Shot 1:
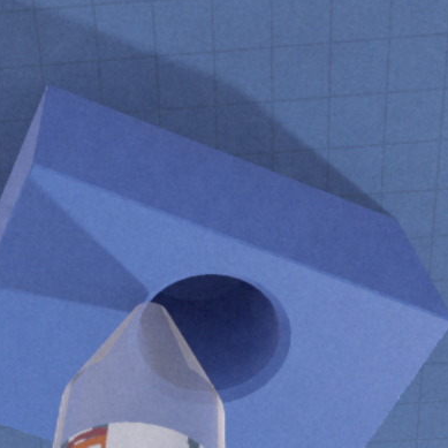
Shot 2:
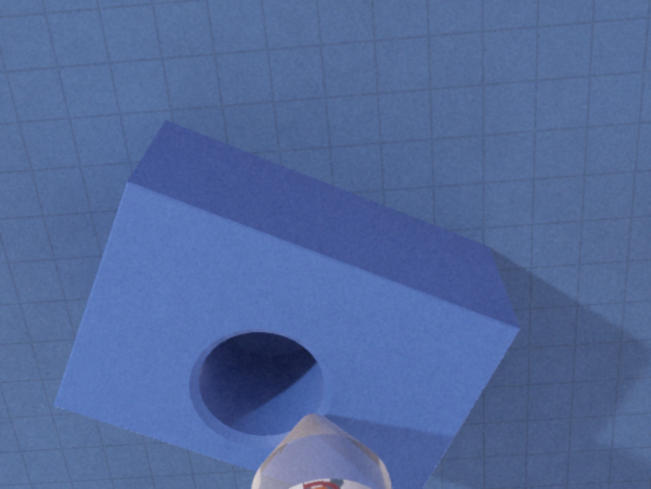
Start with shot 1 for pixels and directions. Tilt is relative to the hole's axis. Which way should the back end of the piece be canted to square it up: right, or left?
It should be canted right.
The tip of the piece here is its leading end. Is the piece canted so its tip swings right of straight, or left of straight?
Right
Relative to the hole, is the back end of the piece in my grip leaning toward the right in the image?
No
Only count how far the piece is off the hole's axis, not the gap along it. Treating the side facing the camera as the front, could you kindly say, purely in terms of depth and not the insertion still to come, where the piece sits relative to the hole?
In front of it
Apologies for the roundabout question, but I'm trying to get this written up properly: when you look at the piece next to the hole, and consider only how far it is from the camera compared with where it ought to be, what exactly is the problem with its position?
It's too close to the camera
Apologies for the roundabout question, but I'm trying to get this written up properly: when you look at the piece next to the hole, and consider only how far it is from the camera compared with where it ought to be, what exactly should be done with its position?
Move it farther from the camera
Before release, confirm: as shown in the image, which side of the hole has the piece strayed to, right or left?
Left
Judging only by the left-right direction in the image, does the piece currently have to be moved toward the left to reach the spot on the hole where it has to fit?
No
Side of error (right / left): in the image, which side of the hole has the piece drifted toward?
Left
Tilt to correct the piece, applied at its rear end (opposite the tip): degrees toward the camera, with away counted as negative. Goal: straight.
6°
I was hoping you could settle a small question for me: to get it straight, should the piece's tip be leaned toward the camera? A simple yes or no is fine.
No
